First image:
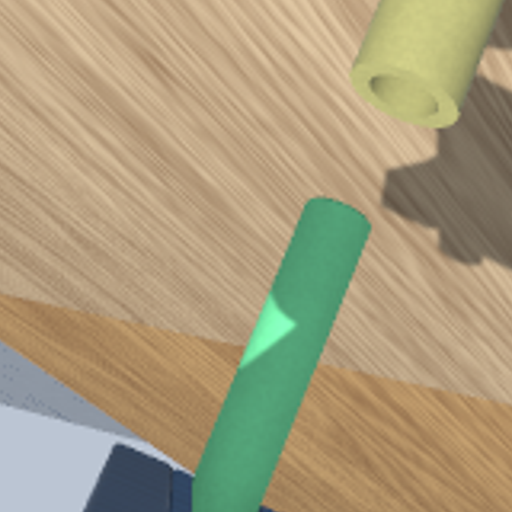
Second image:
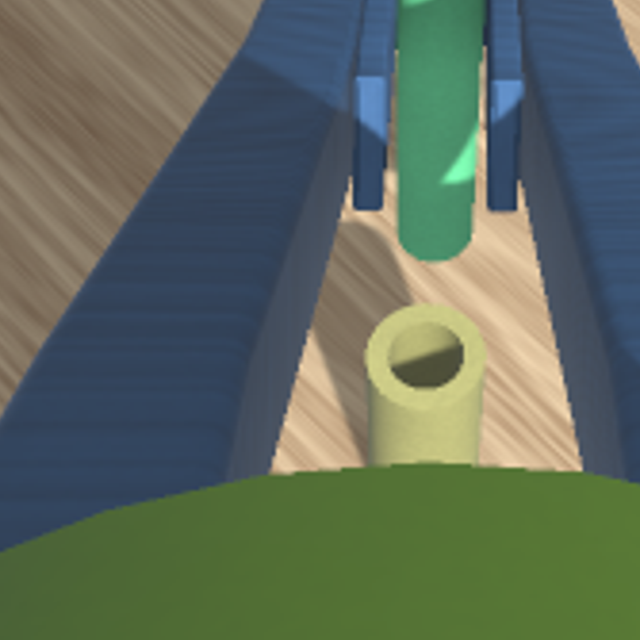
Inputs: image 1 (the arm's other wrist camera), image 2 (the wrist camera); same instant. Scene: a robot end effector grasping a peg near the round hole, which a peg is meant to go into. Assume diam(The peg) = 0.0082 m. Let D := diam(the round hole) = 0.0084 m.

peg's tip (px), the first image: (339, 213)
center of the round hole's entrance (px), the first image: (403, 95)
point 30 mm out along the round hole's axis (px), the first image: (307, 333)
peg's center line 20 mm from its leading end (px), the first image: (276, 368)
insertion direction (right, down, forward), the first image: [0.35, -0.92, 0.19]
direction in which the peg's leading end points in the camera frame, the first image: [0.35, -0.92, 0.19]
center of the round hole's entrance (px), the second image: (426, 355)
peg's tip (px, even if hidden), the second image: (434, 232)
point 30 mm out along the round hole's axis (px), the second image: (429, 205)
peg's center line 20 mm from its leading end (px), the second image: (437, 124)
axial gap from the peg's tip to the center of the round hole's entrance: 0.0131 m
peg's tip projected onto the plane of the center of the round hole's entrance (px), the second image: (433, 295)
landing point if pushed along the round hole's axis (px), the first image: (379, 114)
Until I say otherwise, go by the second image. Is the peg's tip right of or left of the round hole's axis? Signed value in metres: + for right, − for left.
0.0006
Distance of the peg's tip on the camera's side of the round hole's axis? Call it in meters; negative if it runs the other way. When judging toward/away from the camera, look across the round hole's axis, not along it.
-0.0077
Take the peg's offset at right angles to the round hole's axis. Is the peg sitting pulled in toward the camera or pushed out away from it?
Pushed out away from the camera, 7.7 mm.
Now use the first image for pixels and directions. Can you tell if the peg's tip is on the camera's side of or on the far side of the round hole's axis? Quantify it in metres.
0.0075 m to the far side
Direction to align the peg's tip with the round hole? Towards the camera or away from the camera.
towards
